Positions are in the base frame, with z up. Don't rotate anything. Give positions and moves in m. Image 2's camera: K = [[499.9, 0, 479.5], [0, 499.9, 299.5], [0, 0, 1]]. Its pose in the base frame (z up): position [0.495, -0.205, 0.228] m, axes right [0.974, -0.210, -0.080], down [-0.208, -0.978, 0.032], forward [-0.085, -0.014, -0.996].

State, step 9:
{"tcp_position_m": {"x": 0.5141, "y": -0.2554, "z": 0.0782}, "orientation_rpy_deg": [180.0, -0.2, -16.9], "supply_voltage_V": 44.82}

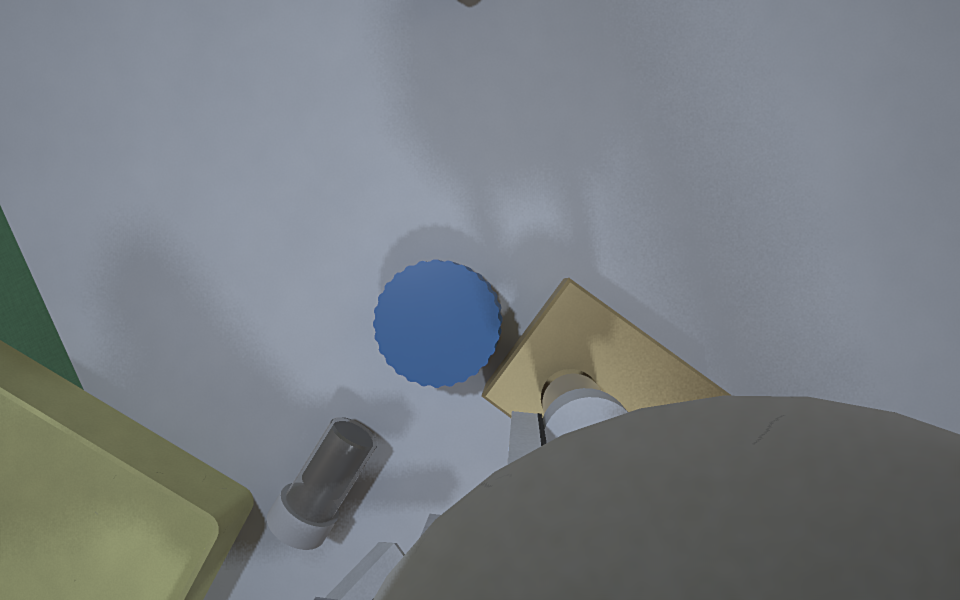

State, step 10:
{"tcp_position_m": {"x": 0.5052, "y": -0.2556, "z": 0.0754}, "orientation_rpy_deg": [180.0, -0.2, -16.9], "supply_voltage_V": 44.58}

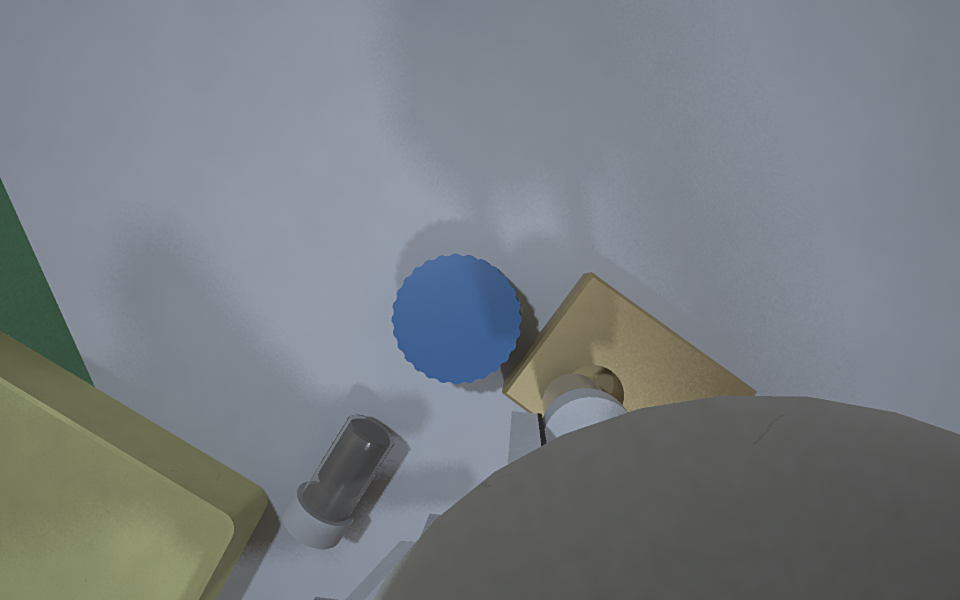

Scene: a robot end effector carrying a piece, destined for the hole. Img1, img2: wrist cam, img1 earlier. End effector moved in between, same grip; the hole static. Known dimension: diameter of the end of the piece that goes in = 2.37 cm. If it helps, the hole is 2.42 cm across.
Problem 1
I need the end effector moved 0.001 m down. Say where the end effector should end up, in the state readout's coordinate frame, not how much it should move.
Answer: {"x": 0.5052, "y": -0.2556, "z": 0.0744}
